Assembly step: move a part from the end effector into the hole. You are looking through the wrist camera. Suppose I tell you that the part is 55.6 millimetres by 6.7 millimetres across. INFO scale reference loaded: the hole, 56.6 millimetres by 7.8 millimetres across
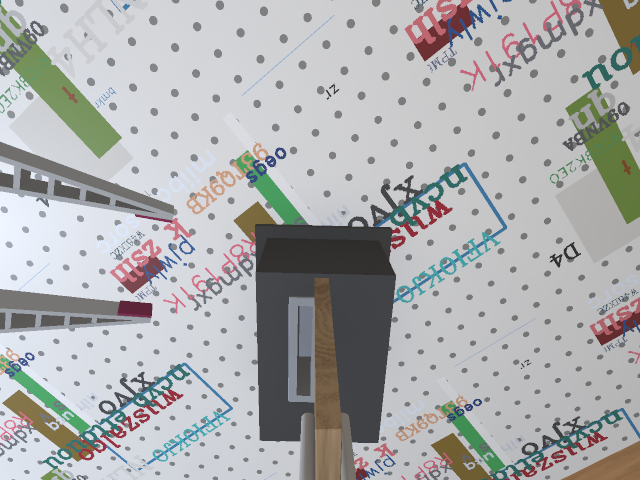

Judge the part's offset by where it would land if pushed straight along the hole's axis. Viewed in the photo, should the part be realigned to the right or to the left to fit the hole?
Left
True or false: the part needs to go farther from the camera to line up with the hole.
True
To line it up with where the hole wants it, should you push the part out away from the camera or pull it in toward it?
Push out
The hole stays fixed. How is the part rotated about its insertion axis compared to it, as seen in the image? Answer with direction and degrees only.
counterclockwise 2 degrees
